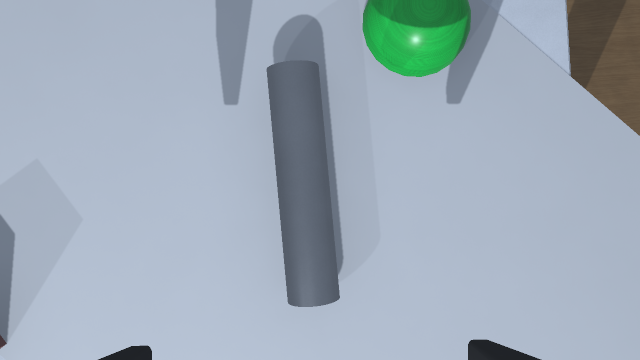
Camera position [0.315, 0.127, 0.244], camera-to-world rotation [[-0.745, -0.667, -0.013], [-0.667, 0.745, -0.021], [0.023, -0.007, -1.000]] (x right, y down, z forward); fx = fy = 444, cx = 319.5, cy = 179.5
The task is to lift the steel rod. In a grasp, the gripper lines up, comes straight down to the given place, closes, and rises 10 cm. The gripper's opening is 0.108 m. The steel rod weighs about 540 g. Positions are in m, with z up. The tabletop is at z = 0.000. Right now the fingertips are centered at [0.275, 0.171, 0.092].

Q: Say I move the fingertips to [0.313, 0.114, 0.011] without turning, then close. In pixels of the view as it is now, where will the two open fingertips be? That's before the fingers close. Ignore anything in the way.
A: [226, 168] and [431, 166]

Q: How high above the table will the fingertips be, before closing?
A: 0.011 m

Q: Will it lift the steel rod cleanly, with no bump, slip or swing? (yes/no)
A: yes

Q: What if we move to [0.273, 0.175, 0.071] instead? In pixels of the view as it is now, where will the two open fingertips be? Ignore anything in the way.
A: [168, 351] and [447, 346]

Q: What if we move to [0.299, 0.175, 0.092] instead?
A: [91, 324] and [409, 319]

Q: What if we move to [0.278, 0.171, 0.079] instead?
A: [156, 342] and [449, 337]

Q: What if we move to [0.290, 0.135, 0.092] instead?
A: [189, 254] and [503, 249]
